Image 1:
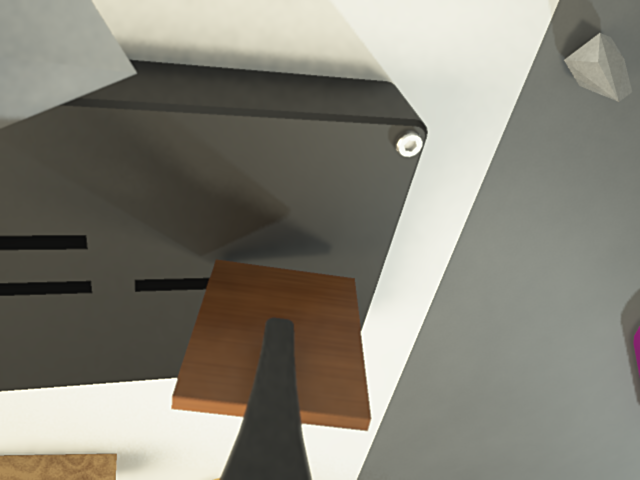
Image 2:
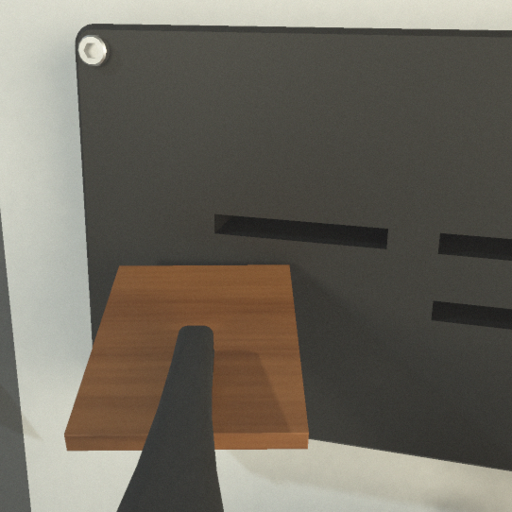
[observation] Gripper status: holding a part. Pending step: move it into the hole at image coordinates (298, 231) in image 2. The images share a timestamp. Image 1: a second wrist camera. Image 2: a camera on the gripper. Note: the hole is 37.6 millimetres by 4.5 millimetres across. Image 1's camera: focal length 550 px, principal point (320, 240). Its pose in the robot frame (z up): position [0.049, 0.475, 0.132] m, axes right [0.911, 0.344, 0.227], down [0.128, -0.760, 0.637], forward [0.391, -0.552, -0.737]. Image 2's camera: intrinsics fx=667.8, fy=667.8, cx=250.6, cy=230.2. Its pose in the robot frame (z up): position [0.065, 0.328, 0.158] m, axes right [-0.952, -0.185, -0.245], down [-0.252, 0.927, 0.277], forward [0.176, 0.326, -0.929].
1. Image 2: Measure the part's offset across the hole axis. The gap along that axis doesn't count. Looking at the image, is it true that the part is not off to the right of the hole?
Yes
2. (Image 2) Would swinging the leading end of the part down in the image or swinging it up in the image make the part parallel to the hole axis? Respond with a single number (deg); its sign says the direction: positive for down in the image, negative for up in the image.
11.0
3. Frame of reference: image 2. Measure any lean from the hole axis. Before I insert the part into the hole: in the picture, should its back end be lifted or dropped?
Lifted
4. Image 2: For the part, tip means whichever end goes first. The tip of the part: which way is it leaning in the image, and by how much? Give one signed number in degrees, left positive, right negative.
14.4°
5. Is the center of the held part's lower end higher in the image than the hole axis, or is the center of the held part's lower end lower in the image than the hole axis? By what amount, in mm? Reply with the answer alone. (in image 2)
Lower, 8.6 mm
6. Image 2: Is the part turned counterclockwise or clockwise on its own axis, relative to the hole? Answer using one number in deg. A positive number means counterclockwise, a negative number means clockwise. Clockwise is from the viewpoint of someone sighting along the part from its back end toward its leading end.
-0.2
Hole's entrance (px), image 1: (207, 283)
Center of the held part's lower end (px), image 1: (285, 273)
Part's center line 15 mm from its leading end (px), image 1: (282, 306)
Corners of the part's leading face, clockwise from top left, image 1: (215, 258), (354, 277), (352, 288), (214, 270)
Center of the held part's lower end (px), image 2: (204, 271)
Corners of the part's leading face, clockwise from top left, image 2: (119, 265), (289, 264), (289, 277), (120, 278)
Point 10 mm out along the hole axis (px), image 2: (289, 245)
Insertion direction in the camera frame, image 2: [0.25, -0.28, 0.93]
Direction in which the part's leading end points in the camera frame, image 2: [-0.01, -0.46, 0.89]
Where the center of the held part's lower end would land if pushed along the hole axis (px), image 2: (213, 262)
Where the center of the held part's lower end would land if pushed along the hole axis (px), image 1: (280, 257)
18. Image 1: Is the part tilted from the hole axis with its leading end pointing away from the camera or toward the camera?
Away
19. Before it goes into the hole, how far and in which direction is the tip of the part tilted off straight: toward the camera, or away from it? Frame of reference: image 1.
14.1° away from the camera
